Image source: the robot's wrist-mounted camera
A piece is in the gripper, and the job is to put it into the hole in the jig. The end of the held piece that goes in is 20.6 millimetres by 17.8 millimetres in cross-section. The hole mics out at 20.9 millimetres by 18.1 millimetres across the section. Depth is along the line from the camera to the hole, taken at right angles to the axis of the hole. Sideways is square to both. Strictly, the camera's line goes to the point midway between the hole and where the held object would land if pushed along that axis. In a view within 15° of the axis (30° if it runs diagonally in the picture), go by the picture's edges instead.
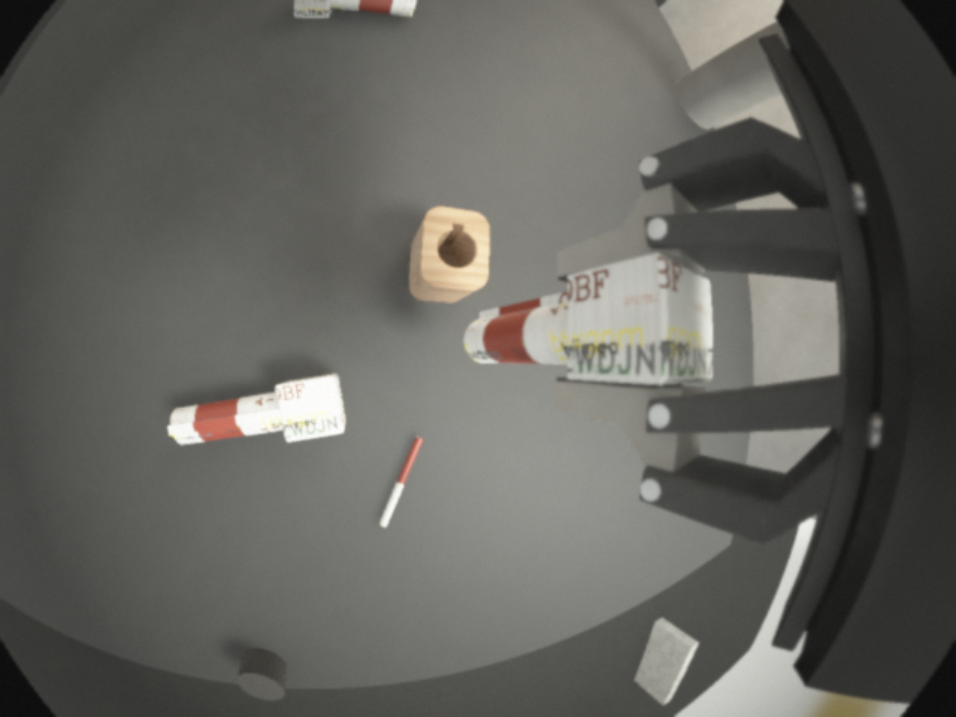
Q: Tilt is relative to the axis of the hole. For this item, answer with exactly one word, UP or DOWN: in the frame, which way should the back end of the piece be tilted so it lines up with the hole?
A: UP
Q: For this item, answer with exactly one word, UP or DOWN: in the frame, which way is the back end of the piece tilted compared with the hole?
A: DOWN
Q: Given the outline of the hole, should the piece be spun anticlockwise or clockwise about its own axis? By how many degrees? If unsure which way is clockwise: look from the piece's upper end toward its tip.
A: 0 degrees
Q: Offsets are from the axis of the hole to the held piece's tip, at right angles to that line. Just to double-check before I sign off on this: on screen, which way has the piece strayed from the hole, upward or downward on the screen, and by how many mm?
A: Downward, 39.8 mm
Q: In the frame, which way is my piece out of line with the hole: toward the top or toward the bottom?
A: bottom
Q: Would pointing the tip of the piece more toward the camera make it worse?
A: Yes
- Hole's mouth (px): (457, 248)
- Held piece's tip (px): (482, 341)
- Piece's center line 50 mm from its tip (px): (567, 333)
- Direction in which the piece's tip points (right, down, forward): [-0.48, 0.00, 0.88]
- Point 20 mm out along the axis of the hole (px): (471, 233)
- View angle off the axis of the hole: 24 degrees
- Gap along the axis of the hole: 7.7 mm
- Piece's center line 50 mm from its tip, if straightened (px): (544, 334)
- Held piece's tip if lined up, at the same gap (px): (462, 242)
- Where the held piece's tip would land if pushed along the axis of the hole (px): (476, 341)
